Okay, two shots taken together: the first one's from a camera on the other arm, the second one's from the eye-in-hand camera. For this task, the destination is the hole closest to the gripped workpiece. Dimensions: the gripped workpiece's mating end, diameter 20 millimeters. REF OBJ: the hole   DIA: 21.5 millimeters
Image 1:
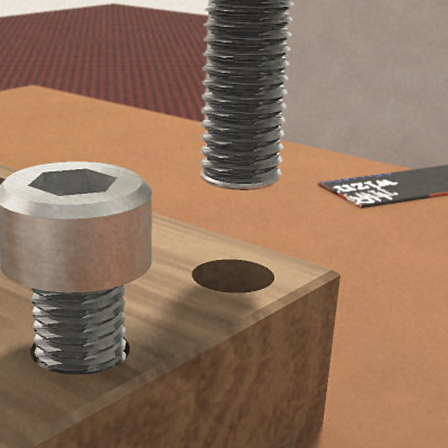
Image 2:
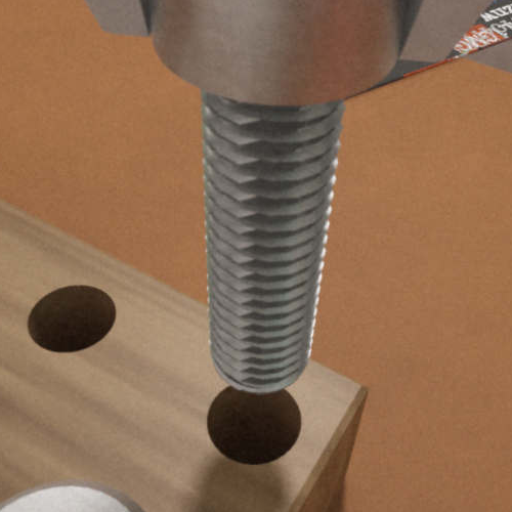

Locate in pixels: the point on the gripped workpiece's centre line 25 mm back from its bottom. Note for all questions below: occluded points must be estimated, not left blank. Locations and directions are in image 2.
(264,269)
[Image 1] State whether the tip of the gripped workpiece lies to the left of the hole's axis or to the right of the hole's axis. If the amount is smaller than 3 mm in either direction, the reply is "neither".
neither
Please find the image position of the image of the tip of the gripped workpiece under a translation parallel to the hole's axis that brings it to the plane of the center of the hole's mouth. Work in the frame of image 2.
(256,420)
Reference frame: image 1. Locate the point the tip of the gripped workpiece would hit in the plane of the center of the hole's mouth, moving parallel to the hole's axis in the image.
(234,275)
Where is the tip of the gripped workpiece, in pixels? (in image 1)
(239,178)
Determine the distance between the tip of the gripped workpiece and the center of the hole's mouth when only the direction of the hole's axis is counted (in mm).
26
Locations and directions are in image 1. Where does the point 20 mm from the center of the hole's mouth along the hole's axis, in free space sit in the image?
(236,201)
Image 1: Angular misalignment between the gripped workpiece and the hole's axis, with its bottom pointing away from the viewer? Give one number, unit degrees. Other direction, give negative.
0.2
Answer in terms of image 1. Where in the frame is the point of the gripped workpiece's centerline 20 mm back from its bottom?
(244,95)
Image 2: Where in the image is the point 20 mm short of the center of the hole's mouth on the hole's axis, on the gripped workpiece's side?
(256,369)
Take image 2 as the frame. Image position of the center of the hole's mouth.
(254,419)
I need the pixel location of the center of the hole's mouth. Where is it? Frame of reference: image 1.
(233,275)
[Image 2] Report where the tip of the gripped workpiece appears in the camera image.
(260,353)
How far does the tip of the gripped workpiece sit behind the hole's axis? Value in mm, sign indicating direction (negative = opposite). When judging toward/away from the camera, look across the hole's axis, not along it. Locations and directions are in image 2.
0
